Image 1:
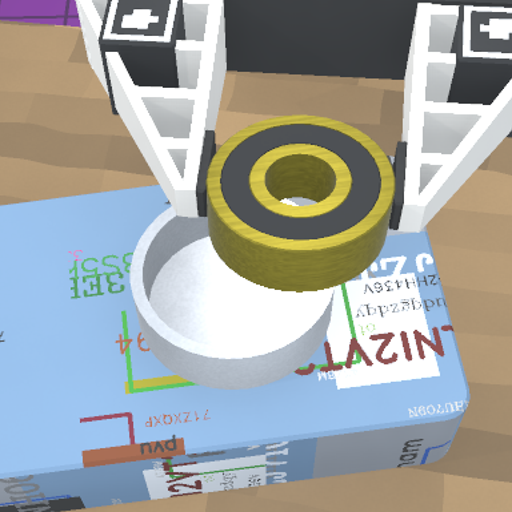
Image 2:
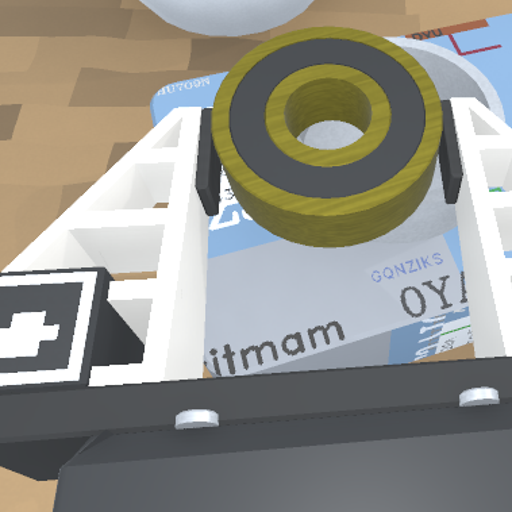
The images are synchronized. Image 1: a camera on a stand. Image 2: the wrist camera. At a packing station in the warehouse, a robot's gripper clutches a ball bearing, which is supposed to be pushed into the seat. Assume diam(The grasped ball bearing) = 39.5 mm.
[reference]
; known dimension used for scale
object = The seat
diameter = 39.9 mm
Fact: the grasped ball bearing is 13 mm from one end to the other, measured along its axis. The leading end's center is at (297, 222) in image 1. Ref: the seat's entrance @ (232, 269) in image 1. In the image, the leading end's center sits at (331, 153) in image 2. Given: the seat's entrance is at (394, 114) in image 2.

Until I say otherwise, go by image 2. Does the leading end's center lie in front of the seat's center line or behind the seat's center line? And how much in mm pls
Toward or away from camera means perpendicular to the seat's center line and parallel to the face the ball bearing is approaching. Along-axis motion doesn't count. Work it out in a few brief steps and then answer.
Image 2: leading end at (331, 153), seat at (394, 114)
Image 1: leading end at (297, 222), seat at (232, 269)
Let g be the gap along the axis, d the offset away from image 2's camera, and s the offset to the right in image 2
s ≈ -12.4 mm
In image 2 it looks -7.9 mm out along the axis: 0.67 g + 0.74 d + 0.05 s = -7.9
In image 1 it looks 9.4 mm out along the axis: 0.59 g - 0.79 d + 0.18 s = 9.4
Solving: g = 3.0 mm, d = -12.5 mm
So: 12.5 mm in front
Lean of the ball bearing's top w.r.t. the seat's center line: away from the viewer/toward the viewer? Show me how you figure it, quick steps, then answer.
If it were straight, the ball bearing would be seen about 38° from end-on
It's seen about 33° from end-on
Its top leans 38 - 33 = 5° toward the viewer, so its leading end points away from the viewer
So: toward
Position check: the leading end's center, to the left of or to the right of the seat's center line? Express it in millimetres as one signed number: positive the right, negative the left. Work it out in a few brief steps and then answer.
Leading end at (331, 153), seat at (394, 114)
Gap along the axis ≈ 3.0 mm
Pushed straight in, it lands at (332, 162)
Its miss has a component of 62.2 px to the left
Scale that way ≈ 5.03 px/mm
Offset = 62.2 / 5.03 = 12.4 mm
So: -12.4
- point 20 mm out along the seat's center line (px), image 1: (229, 209)
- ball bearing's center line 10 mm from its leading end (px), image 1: (299, 188)
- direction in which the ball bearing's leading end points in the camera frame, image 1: [0.03, 0.47, 0.88]
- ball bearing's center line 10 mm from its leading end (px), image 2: (329, 121)
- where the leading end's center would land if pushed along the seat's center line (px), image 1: (296, 231)
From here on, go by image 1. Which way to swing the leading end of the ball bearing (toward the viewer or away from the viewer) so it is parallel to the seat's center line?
away
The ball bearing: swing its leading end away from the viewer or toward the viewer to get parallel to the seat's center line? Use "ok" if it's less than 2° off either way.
away
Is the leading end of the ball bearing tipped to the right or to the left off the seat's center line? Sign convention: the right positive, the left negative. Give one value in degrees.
-1
